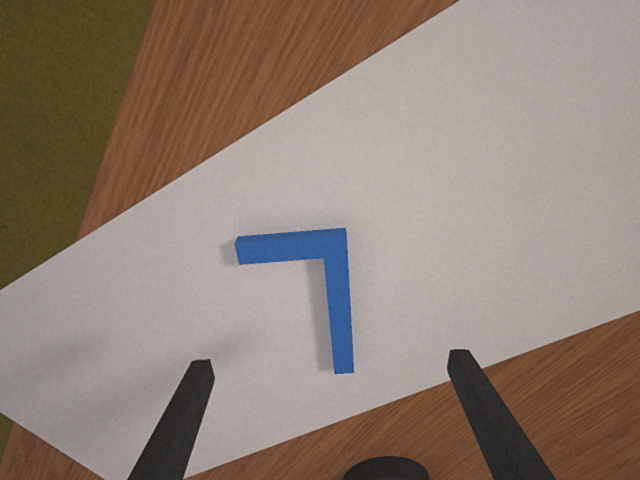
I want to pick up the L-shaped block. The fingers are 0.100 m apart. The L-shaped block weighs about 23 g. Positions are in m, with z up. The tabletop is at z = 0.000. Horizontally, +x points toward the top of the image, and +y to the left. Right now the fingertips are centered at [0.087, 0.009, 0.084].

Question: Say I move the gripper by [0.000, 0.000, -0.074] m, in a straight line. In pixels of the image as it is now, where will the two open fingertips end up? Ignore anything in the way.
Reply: [247, 275] and [404, 268]

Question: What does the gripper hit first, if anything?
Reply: Nothing

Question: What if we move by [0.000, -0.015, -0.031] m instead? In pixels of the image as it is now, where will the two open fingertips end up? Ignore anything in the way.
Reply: [260, 319] and [455, 311]

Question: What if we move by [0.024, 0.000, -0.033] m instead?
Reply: [225, 278] and [431, 269]

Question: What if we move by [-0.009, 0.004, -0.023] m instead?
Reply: [221, 344] and [421, 335]

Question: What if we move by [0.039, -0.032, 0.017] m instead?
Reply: [279, 323] and [589, 310]
